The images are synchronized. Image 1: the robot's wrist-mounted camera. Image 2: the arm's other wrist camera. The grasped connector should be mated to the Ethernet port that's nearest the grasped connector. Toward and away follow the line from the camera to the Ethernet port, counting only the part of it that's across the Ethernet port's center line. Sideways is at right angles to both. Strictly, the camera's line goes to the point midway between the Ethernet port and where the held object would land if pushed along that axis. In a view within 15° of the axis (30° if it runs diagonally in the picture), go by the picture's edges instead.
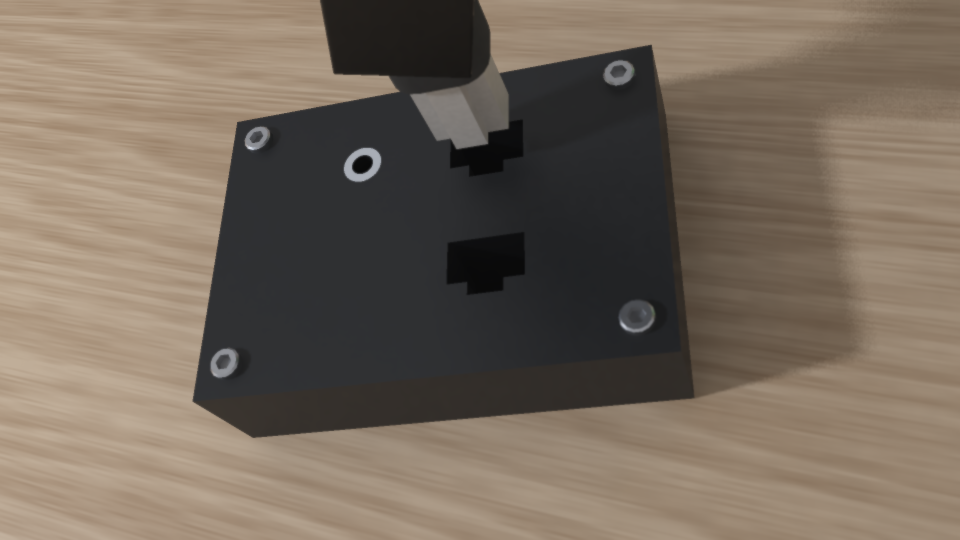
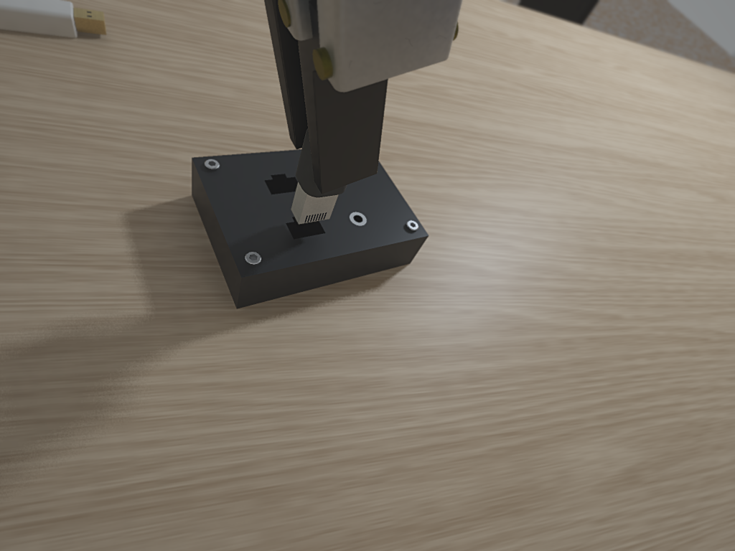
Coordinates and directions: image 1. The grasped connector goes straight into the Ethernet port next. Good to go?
Yes. It's lined up and straight, so push it straight in.

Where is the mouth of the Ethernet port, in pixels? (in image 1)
[486, 143]

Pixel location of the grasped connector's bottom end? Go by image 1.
[473, 118]

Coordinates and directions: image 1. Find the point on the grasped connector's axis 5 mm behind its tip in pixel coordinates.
[463, 99]

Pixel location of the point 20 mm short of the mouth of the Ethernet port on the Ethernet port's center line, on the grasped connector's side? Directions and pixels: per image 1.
[447, 66]

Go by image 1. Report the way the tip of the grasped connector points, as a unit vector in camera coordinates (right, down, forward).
[0.29, 0.45, 0.85]

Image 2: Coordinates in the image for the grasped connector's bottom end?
[310, 214]

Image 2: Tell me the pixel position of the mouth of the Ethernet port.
[305, 228]

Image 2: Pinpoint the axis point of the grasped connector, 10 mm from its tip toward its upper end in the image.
[316, 193]

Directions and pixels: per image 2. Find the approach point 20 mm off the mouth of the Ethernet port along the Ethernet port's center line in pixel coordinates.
[318, 187]

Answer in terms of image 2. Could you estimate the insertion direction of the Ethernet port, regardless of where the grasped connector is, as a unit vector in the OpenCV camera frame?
[-0.31, 0.56, 0.77]

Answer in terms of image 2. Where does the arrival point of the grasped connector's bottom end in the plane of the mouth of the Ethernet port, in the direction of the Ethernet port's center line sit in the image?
[306, 228]

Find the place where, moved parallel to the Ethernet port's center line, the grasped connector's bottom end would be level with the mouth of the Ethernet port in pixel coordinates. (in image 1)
[485, 143]
